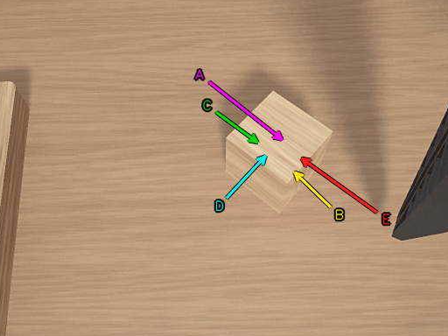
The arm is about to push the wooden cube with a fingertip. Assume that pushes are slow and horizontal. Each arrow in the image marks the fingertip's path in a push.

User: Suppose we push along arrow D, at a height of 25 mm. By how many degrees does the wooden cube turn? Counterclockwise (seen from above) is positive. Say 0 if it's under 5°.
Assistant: 0
